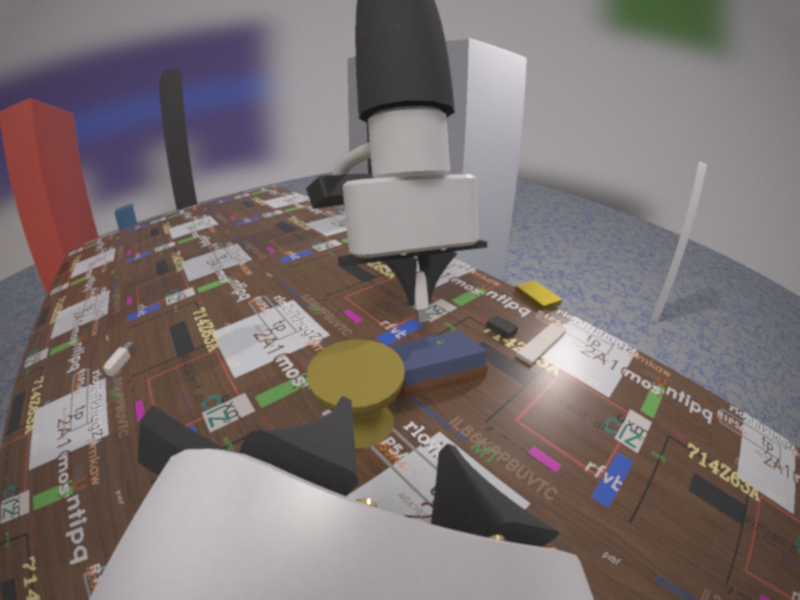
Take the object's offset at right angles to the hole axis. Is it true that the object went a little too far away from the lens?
Yes

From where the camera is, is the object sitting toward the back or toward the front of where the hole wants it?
back

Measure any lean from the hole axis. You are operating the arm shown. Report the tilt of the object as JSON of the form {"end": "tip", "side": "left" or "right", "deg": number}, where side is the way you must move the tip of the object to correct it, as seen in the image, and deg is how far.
{"end": "tip", "side": "left", "deg": 2.6}

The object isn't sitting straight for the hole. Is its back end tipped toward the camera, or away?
Away

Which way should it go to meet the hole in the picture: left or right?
Right

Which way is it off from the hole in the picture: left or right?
Left

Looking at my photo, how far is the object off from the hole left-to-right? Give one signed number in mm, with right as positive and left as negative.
-13.6 mm
